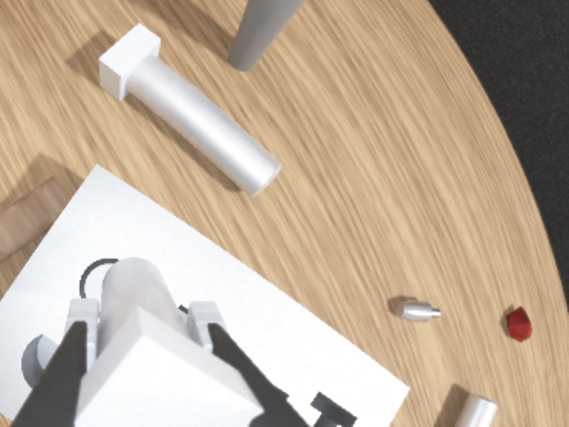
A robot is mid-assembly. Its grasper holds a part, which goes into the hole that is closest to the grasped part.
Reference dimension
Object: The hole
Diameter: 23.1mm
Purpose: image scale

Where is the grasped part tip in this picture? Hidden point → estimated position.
[133, 286]
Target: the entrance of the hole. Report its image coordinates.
[109, 287]
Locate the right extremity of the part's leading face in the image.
[158, 286]
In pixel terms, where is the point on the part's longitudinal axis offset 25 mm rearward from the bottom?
[137, 308]
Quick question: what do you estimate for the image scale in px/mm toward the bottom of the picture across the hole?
2.6
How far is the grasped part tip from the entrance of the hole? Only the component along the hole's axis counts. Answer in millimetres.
Hard to tell from nearly end-on: probably 0 to 18 mm. A side view would help.
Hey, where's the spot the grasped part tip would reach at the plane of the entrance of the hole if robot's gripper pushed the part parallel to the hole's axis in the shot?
[132, 286]
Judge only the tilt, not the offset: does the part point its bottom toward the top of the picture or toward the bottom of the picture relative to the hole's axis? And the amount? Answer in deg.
16.1° up
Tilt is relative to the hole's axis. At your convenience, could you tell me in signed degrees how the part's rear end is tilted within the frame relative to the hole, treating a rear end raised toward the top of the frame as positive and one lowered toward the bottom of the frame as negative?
-16.1°
